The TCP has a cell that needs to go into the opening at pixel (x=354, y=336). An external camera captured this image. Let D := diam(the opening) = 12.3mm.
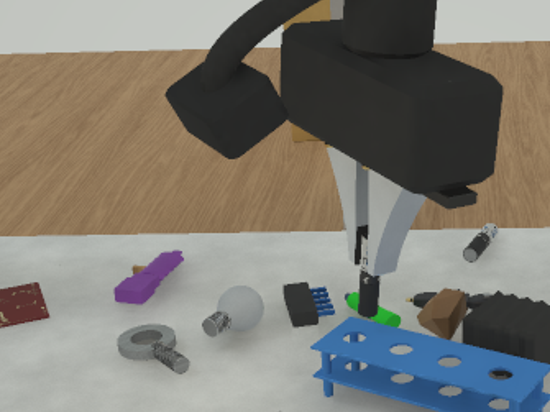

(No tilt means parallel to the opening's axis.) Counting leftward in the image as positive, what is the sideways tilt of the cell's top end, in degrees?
-6°

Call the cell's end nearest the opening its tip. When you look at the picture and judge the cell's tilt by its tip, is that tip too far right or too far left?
The tip is too far left.

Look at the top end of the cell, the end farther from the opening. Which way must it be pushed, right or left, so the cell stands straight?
Left

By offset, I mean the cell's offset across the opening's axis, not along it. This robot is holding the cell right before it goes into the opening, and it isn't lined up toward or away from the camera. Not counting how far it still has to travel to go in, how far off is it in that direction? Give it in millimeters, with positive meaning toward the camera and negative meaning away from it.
-9.3 mm

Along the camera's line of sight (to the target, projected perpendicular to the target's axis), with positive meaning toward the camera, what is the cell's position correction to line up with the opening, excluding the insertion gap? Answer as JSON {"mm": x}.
{"mm": 9.3}

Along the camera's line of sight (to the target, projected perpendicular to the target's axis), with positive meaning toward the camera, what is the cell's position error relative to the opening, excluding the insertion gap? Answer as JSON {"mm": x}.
{"mm": -9.3}

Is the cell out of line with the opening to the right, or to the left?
right

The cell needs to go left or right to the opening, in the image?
Left

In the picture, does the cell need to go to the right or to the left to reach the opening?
It needs to go to the left.
